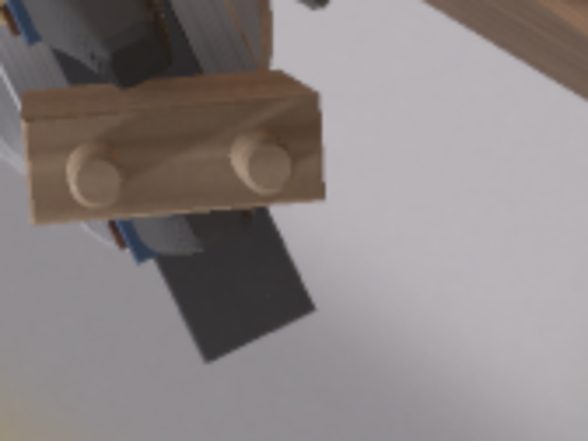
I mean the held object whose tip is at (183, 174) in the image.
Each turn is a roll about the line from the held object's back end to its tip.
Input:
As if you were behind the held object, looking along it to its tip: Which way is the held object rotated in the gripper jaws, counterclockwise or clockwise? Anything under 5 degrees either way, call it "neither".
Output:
counterclockwise
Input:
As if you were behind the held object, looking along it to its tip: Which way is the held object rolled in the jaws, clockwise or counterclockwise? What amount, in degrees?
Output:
counterclockwise, 22 degrees
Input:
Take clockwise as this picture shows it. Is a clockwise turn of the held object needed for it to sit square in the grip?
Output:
no
